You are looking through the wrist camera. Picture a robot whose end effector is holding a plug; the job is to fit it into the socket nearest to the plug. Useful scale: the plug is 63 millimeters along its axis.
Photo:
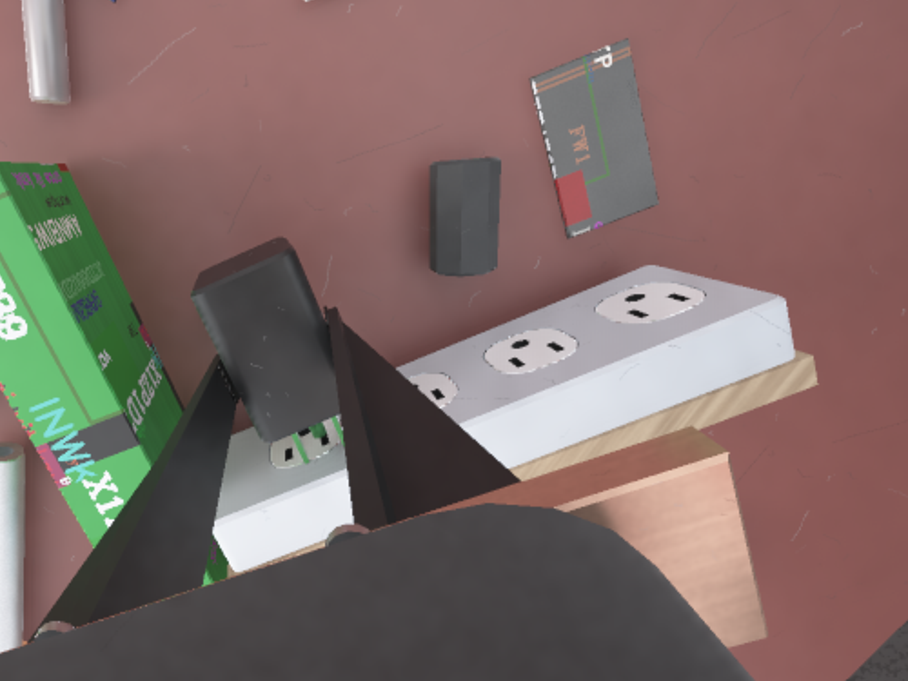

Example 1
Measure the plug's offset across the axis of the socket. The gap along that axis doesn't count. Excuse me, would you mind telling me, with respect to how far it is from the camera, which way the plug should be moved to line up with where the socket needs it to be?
Farther from the camera
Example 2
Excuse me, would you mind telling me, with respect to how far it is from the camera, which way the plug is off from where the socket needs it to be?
Too near the camera
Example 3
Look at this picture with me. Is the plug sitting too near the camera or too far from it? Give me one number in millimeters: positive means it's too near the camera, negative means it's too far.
+13 mm
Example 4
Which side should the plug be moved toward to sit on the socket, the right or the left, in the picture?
left
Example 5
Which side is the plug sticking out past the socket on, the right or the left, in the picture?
right
